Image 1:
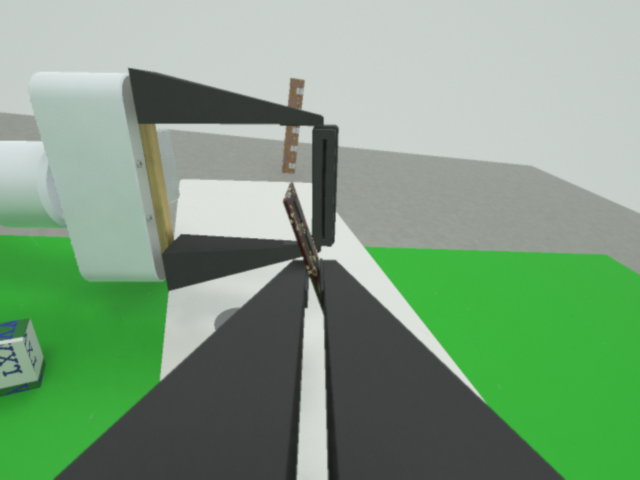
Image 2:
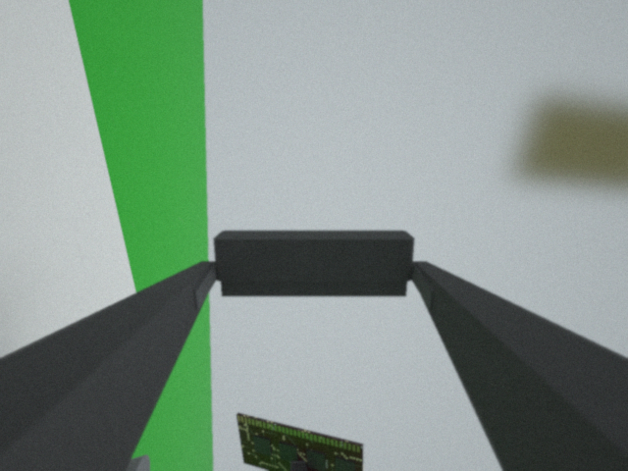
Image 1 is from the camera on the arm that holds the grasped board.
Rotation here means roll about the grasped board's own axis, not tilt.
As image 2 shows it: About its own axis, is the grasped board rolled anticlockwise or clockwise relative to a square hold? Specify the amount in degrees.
clockwise, 18 degrees
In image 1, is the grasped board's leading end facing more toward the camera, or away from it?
away
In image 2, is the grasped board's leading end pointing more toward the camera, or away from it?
toward
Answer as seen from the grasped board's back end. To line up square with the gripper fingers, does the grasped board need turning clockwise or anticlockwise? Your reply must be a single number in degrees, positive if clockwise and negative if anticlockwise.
18
